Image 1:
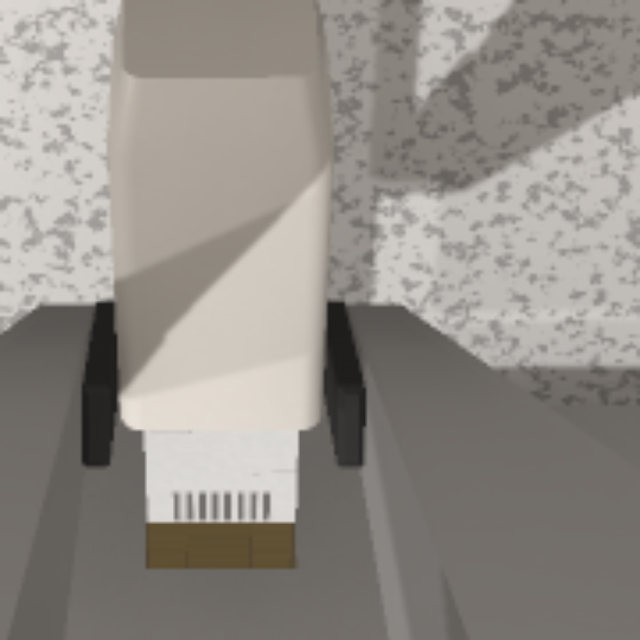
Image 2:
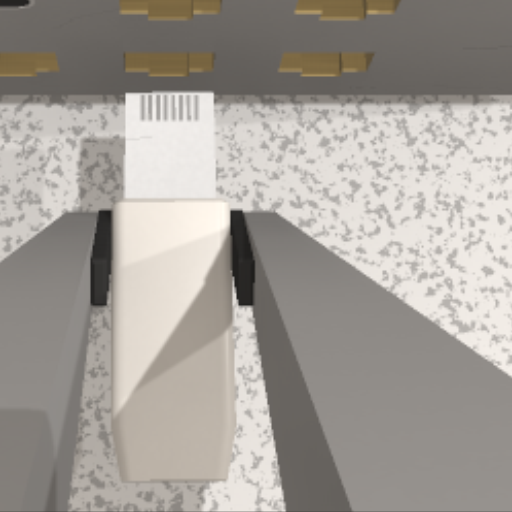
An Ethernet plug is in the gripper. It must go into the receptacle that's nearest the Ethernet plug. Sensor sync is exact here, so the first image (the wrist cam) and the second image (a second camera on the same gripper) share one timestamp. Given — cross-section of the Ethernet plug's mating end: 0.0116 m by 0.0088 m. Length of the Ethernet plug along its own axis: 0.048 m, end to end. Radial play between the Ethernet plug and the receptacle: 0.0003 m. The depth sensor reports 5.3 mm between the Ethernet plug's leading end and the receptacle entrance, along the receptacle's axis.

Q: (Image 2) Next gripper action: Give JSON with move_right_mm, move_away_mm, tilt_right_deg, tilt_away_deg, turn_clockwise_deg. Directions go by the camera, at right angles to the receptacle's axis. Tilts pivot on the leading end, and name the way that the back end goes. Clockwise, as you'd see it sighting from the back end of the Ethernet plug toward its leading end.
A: {"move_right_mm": 0.0, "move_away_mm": 0.0, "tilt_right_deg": 0, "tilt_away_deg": 0, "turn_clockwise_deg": 0}
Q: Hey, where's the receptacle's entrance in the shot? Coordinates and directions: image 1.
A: (220, 533)
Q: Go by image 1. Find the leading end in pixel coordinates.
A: (221, 491)
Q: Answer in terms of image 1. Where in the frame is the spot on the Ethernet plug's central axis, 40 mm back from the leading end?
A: (220, 112)
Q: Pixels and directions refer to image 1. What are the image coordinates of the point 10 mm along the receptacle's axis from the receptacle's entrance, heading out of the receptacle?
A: (221, 453)
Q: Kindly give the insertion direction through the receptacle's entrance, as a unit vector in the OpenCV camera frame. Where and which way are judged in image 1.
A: [0.00, 0.77, 0.64]
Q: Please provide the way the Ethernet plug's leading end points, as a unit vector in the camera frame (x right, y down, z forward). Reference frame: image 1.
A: [0.01, 0.77, 0.64]
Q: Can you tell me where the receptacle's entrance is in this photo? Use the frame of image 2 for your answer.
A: (169, 62)
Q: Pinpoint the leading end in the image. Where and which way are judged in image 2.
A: (169, 99)
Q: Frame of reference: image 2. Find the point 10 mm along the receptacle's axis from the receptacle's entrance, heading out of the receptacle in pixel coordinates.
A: (169, 133)
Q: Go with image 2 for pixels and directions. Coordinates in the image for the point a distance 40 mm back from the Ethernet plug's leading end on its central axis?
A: (172, 411)
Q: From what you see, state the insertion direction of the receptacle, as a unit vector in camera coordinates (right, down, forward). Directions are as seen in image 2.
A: [0.00, -0.94, 0.34]
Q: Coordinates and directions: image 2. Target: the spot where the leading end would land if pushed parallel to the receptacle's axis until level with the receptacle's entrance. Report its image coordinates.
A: (169, 62)
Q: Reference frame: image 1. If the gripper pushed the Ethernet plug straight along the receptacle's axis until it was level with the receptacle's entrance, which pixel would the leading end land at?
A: (220, 532)
